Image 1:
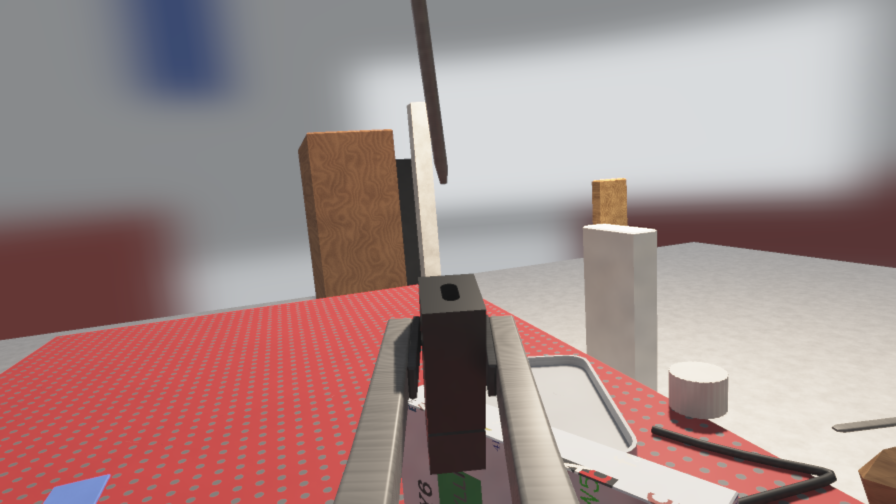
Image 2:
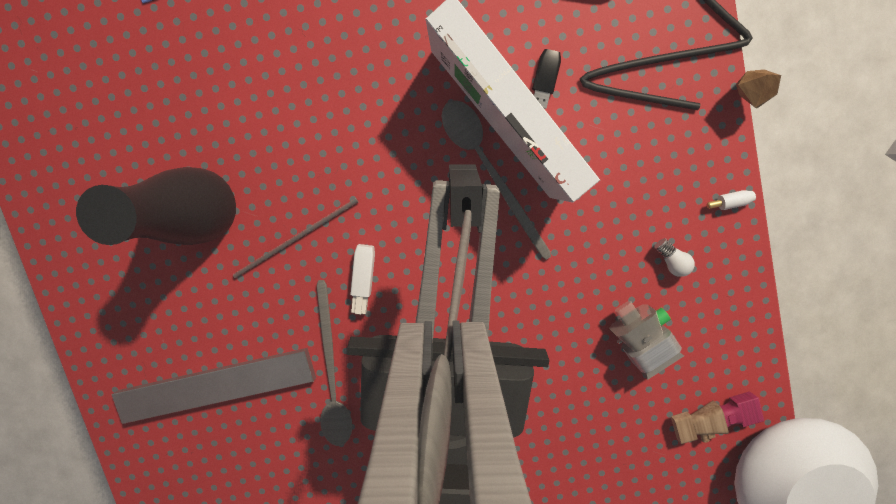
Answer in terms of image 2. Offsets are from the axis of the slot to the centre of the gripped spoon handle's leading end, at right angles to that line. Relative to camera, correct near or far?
Far
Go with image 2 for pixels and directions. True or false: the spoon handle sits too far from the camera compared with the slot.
False
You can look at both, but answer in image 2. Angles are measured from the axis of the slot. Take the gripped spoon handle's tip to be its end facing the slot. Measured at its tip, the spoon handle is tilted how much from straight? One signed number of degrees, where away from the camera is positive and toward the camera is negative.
-2.8°
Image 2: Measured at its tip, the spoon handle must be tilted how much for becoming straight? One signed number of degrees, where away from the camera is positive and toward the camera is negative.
+2.8°
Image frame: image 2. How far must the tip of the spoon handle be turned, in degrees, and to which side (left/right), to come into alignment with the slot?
6.9 degrees, left
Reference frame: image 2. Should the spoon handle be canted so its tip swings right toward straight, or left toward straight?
Left
